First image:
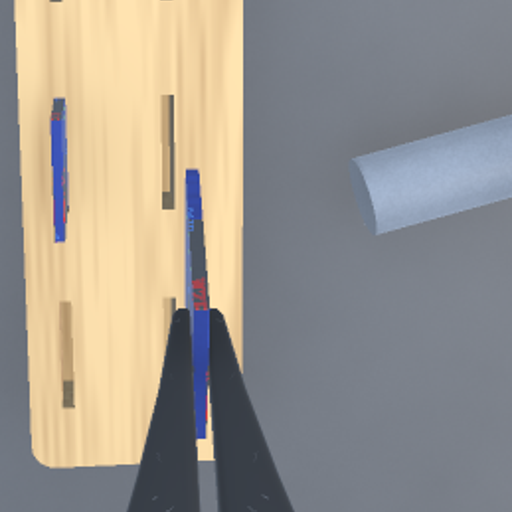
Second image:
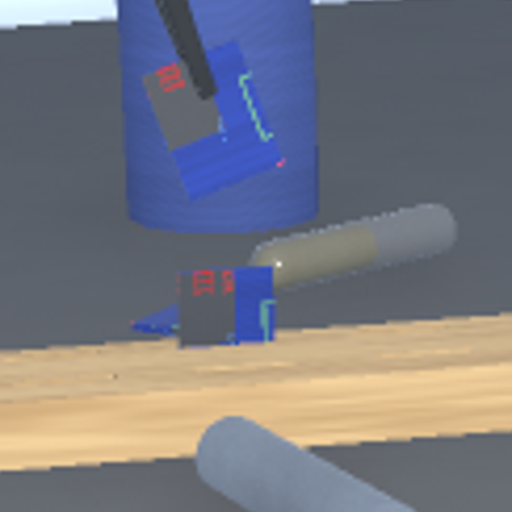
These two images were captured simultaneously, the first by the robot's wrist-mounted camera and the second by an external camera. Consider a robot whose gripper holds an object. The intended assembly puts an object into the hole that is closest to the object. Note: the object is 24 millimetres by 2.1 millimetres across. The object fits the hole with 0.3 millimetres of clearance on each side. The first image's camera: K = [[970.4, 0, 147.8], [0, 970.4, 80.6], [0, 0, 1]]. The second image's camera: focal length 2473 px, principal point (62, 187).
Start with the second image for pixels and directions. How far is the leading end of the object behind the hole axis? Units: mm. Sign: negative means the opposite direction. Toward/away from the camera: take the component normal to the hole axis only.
-0.3

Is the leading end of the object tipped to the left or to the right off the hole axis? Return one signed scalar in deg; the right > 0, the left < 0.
19

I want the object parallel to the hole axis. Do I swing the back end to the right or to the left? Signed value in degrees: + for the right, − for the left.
19
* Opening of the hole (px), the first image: (168, 152)
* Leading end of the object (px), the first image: (191, 229)
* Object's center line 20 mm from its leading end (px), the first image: (196, 315)
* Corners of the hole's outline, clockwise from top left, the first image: (161, 95), (173, 94), (175, 209), (162, 209)
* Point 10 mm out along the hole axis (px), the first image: (172, 165)
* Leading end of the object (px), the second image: (236, 182)
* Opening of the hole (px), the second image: (246, 366)
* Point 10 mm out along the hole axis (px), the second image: (245, 326)
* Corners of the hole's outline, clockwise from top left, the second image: (194, 369), (294, 361), (297, 364), (197, 371)
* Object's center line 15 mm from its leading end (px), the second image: (214, 124)
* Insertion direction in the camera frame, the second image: [0.04, 0.98, 0.19]
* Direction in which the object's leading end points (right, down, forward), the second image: [0.36, 0.92, 0.16]
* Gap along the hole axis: 45.6 mm
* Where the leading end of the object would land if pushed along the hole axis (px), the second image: (241, 367)
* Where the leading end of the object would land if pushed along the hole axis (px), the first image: (168, 158)
